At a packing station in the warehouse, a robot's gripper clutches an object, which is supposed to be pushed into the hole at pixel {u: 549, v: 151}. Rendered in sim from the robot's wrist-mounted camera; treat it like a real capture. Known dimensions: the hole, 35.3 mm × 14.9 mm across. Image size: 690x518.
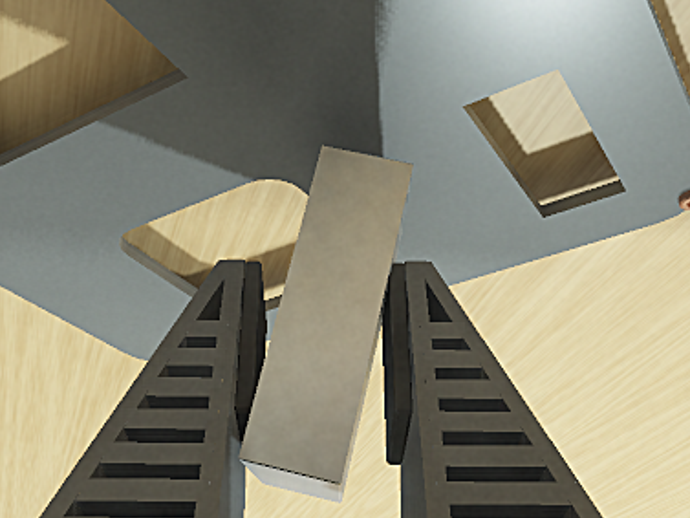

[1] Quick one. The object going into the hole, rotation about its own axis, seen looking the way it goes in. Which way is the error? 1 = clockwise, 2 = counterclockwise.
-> 1
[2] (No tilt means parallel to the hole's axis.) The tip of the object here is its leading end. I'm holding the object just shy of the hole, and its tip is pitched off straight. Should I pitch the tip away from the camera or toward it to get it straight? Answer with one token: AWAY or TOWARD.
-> AWAY
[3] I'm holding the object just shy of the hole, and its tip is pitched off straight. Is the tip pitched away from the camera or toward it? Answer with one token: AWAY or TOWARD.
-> TOWARD
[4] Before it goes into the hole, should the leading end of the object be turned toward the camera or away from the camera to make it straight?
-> away
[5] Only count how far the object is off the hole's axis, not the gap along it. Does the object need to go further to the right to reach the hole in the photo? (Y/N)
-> Y
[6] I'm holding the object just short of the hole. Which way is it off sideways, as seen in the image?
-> Left.
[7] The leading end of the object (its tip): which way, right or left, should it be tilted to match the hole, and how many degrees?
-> Left, 17°
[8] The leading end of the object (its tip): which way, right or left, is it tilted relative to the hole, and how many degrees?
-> Right, 17°
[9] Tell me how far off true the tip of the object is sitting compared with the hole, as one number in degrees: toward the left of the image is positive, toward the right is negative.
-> -17°
